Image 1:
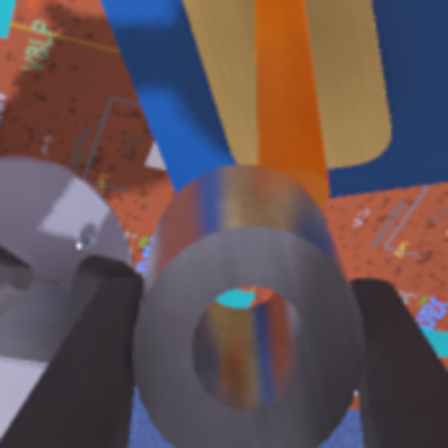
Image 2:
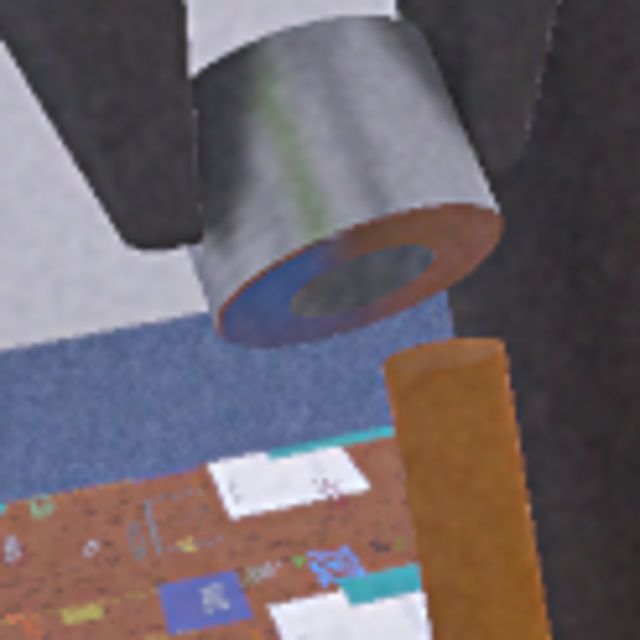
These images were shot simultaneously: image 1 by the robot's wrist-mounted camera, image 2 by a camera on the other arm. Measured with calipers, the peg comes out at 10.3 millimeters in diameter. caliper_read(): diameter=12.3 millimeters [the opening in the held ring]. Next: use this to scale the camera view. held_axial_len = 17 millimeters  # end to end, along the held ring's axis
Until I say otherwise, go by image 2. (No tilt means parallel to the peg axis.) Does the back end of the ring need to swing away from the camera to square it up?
No
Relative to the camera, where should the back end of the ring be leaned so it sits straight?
Toward the camera
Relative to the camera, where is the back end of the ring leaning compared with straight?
Away from the camera
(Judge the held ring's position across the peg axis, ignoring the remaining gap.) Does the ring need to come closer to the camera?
No.
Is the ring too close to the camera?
Yes.
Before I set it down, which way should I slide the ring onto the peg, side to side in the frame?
Right
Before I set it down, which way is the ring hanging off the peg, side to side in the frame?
Left
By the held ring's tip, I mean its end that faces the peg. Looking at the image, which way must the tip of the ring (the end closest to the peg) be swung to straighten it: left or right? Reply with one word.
left
